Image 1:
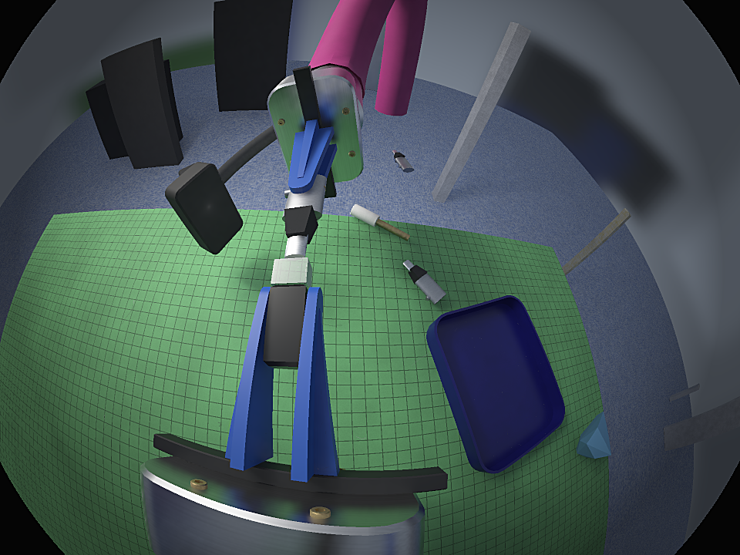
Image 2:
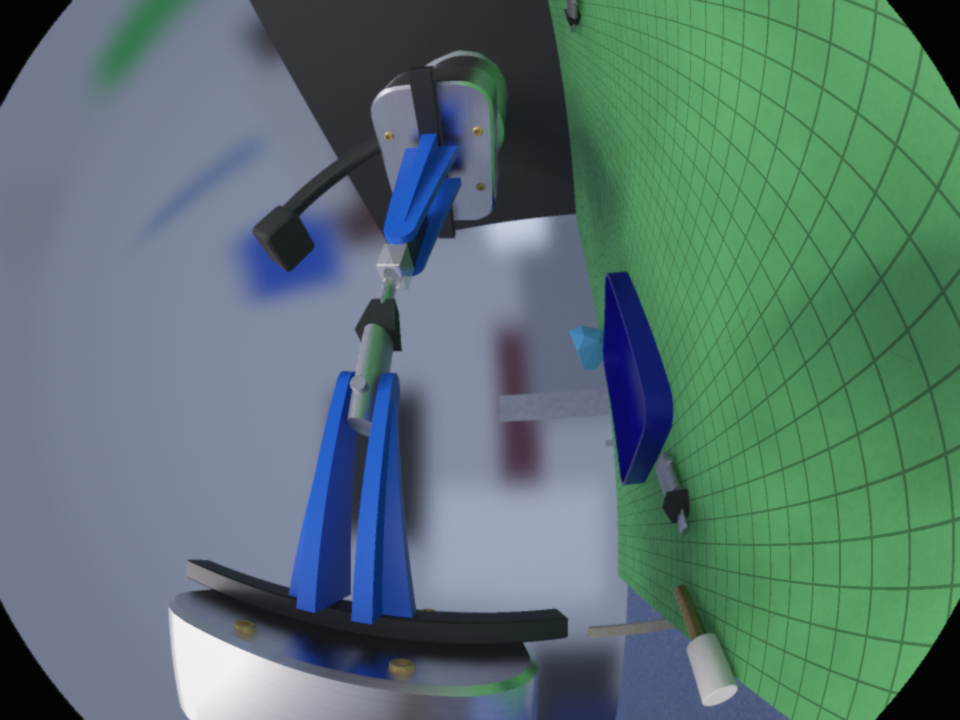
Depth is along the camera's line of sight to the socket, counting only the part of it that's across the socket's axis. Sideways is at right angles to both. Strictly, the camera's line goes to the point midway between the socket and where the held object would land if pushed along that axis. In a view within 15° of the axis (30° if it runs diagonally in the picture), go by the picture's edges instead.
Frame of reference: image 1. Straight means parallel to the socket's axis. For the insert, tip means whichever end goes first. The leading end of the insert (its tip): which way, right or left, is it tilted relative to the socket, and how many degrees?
Left, 2°

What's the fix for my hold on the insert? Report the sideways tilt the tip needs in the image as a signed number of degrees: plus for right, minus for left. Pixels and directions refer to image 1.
2°

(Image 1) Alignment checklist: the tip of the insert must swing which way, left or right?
right

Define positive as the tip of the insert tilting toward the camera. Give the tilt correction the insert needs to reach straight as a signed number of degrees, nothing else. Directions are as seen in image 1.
-5

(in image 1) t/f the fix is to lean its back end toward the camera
true

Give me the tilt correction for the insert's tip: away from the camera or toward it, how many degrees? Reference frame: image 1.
Away from the camera, 5°
